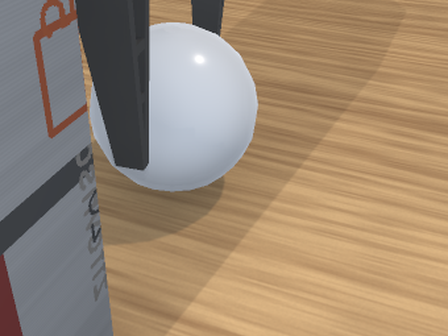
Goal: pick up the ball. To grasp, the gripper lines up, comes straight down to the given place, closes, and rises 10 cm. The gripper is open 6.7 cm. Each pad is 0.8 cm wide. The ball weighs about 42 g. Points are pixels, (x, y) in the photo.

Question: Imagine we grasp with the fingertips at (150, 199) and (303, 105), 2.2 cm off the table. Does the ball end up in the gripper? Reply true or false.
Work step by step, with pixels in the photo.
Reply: Way in: clear.
The fingers overlap it by 1.7 cm from their tips.
They only catch its edge, so the first finger pushes it aside.
Answer: false
